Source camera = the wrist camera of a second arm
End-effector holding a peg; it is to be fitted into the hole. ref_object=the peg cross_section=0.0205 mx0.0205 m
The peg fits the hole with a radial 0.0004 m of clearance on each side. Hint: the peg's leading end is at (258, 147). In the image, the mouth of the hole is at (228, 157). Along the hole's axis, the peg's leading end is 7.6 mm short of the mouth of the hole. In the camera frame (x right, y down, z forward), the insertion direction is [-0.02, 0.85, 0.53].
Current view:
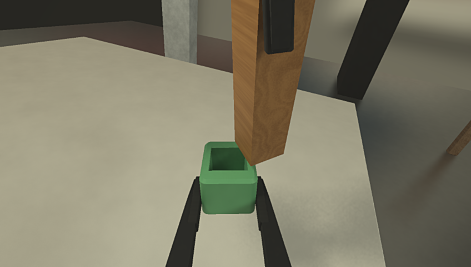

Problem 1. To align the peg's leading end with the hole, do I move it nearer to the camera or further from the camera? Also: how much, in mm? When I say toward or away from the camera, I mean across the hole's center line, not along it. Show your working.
Leading end at (258, 147), hole at (228, 157)
Gap along the axis ≈ 7.6 mm
Pushed straight in, it lands at (257, 158)
Its miss has a component of 1.4 px further from the camera
Scale that way ≈ 1.05 px/mm
Offset = 1.4 / 1.05 = 1.3 mm
Answer: 1.3 mm nearer
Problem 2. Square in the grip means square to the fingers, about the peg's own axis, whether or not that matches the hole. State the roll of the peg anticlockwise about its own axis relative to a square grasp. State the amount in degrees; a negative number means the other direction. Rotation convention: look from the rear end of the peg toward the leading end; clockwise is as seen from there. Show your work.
Across its leading end, its midline runs from (242, 153) to (273, 142)
Square in the fingers, that would run from (240, 148) to (276, 146)
So it's rolled about 22° anticlockwise
Answer: 22
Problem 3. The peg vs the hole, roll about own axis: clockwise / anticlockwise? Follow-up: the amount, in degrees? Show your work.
Across its leading end, its midline runs from (242, 153) to (273, 142)
Matched to the hole, that would run from (240, 148) to (276, 146)
So it's rolled about 23° anticlockwise
Answer: 23° anticlockwise
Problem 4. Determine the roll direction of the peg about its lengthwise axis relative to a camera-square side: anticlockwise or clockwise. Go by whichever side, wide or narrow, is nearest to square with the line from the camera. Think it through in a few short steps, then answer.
Across its leading end, its midline runs from (242, 153) to (273, 142)
Square to the camera, that would run from (240, 145) to (276, 149)
So it's rolled about 32° anticlockwise
Answer: anticlockwise
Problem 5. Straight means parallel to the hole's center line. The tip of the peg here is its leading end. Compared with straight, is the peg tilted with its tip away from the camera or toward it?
It's tilted with its tip away from the camera.
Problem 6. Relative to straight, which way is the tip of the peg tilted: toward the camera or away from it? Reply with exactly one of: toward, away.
away
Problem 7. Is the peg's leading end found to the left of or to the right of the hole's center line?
right
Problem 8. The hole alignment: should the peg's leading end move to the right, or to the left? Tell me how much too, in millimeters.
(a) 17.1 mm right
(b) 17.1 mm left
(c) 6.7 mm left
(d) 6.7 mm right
b
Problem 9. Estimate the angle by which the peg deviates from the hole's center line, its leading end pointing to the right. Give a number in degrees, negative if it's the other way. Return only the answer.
1
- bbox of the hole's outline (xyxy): [208, 147, 247, 170]
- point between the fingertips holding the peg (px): (269, 42)
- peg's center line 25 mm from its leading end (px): (261, 113)
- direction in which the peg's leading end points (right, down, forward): [0.02, 0.72, 0.69]
